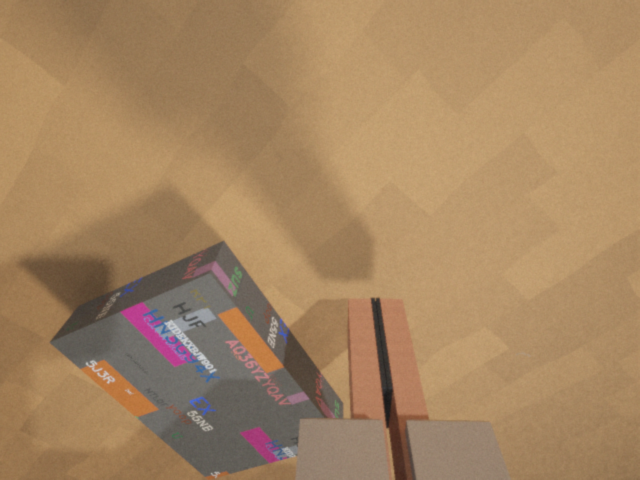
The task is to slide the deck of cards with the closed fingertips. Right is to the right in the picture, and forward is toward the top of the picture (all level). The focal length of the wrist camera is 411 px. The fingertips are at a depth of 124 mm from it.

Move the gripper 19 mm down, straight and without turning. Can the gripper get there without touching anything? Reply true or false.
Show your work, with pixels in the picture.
Path of the gripper's tip: [373, 316] to [369, 278]
Height above the table: 11 mm to -8 mm
After 12 mm, a finger hits the table at [375, 274].
Answer: false
